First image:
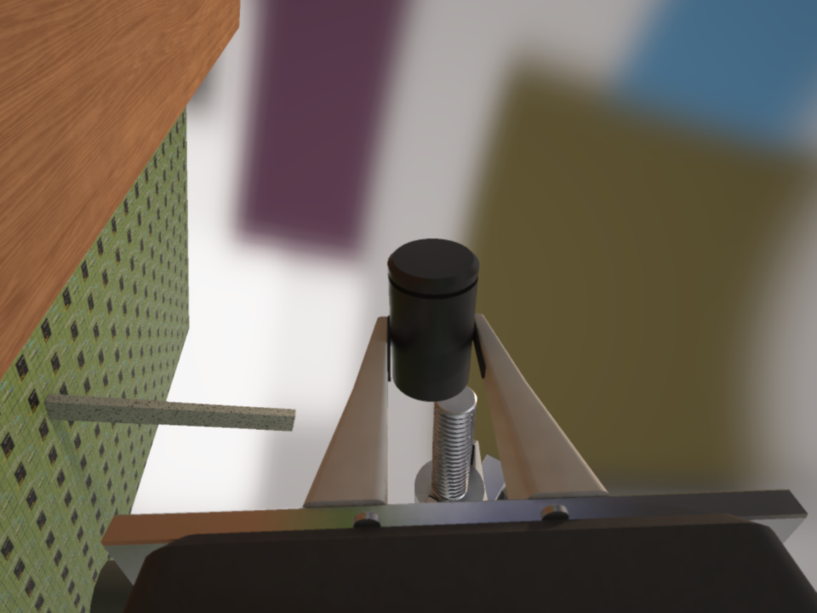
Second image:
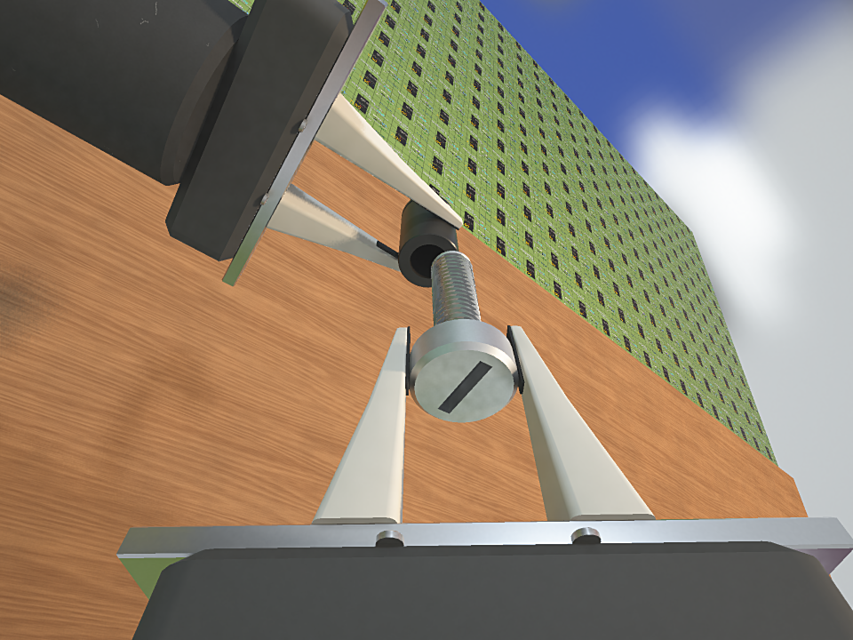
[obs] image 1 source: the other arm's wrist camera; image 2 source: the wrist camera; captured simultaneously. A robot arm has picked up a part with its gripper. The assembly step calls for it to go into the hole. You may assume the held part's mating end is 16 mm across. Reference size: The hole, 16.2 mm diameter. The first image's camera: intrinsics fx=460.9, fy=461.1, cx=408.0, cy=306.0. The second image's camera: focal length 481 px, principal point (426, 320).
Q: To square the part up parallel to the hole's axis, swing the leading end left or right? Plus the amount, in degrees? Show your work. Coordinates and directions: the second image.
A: Leading end at (451, 267)
50 mm back along its center line: (460, 350)
If it were straight, that would be at (460, 350)
The difference has a component of 0.0 px left
At about 3.32 px/mm, that's 0.0 / 3.32 = 0.0 mm
Its back end leans asin(0.0 / 50) = 0° that way
Answer: 0°
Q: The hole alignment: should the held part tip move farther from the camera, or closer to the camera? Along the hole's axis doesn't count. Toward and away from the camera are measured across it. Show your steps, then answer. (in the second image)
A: The second image: leading end at (451, 267), hole at (429, 261)
The first image: leading end at (455, 397), hole at (430, 373)
Let g be the gap along the axis, d the offset away from the second image's camera, and s the offset to the right in the second image
s ≈ 8.9 mm
In the second image it looks 2.6 mm out along the axis: 0.48 g + 0.88 d - 0.04 s = 2.6
In the first image it looks 8.2 mm out along the axis: 0.72 g - 0.38 d - 0.58 s = 8.2
Solving: g = 15.8 mm, d = -5.3 mm
Answer: farther
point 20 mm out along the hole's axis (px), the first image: (429, 414)
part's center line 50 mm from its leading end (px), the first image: (449, 479)
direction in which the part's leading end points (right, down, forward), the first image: [-0.01, -0.81, -0.58]
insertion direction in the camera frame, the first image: [-0.01, -0.81, -0.58]
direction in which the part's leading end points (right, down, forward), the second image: [-0.01, -0.58, 0.81]
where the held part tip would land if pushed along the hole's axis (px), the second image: (449, 249)
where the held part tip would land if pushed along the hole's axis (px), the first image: (457, 365)
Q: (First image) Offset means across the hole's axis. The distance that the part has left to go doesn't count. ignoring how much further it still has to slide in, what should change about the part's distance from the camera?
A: make it closer
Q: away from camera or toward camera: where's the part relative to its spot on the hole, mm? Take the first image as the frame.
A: away from camera, 4.8 mm
